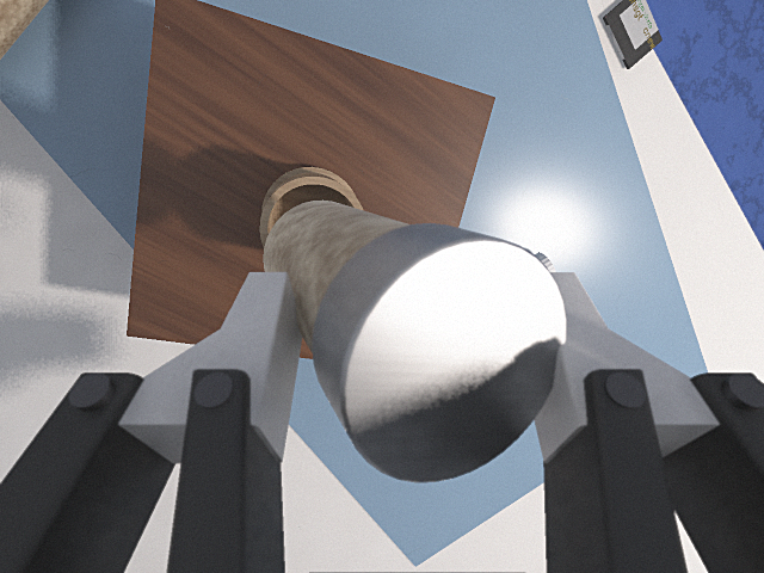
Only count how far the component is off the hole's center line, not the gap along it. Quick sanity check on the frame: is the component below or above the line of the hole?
Below
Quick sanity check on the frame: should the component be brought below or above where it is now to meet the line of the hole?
Above
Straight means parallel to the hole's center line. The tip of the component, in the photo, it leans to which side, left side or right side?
left
